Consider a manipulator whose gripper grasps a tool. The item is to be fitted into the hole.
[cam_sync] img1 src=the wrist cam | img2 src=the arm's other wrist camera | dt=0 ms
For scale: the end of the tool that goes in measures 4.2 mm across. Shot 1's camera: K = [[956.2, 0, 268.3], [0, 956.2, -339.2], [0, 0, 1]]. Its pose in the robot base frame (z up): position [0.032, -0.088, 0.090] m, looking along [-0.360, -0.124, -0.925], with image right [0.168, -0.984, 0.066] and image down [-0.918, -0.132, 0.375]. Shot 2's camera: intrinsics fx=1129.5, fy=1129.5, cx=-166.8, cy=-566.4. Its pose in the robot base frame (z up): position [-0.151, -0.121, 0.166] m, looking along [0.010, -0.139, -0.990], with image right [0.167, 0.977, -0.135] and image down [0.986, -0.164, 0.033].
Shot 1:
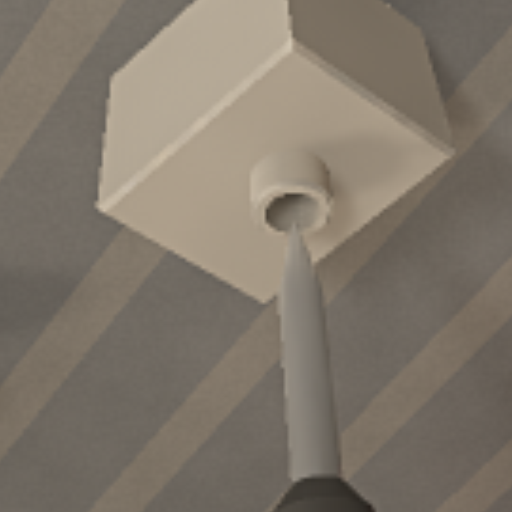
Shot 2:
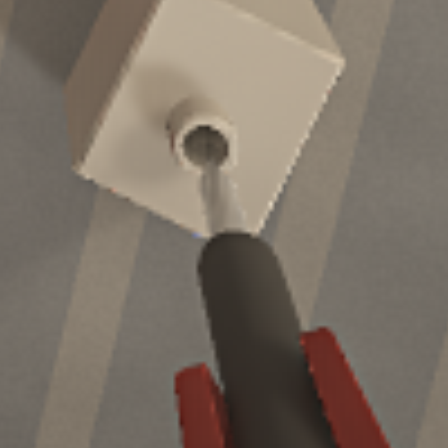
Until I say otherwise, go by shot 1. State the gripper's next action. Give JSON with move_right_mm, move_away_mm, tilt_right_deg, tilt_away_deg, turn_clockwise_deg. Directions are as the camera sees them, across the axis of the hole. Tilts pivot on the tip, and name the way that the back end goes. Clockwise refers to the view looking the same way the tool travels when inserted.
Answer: {"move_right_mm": -0.1, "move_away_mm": 0.6, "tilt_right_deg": 1, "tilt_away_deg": -9, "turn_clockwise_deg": 0}

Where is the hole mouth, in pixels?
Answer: (292, 212)

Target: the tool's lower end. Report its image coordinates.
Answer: (294, 224)

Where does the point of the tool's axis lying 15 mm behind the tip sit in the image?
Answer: (310, 403)

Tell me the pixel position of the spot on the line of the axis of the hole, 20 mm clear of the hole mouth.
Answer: (315, 437)

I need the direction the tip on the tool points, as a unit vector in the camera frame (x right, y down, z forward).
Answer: [-0.07, -0.51, 0.86]

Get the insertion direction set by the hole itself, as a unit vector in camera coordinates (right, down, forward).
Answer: [-0.07, -0.37, 0.92]

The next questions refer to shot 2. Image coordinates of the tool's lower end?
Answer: (209, 161)

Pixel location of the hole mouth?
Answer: (205, 147)

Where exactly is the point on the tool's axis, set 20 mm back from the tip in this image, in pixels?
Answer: (236, 259)

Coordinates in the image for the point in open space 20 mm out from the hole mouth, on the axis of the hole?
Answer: (241, 269)

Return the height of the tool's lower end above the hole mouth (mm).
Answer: 2

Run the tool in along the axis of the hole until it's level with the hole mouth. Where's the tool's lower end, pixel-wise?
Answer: (207, 152)

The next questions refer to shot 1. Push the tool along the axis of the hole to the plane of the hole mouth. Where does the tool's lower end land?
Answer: (293, 208)
